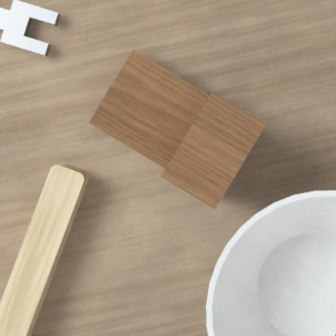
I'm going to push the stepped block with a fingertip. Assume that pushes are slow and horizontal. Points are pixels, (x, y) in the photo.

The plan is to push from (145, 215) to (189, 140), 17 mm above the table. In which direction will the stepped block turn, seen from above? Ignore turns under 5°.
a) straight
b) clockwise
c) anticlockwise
a
